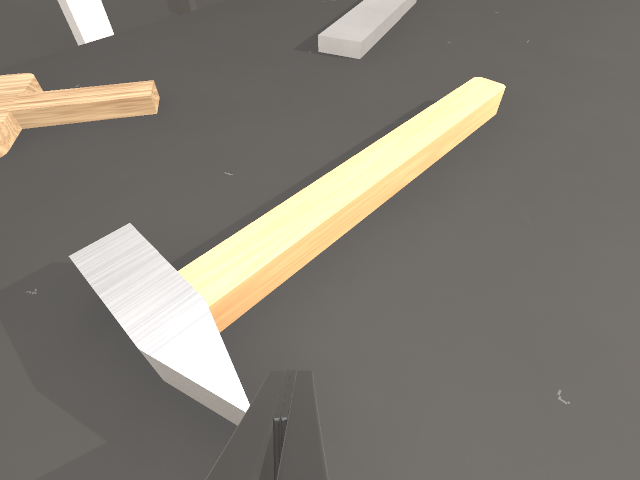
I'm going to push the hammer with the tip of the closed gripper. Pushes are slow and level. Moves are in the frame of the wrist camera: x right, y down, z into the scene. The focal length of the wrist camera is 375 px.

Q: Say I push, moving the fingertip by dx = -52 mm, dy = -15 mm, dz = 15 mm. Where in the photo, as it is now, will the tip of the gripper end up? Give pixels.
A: (156, 338)

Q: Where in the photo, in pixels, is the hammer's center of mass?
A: (202, 287)

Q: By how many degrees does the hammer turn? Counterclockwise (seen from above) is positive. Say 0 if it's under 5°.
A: -34

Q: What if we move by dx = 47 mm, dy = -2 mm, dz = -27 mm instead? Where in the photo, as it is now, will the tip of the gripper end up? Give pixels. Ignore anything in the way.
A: (458, 428)
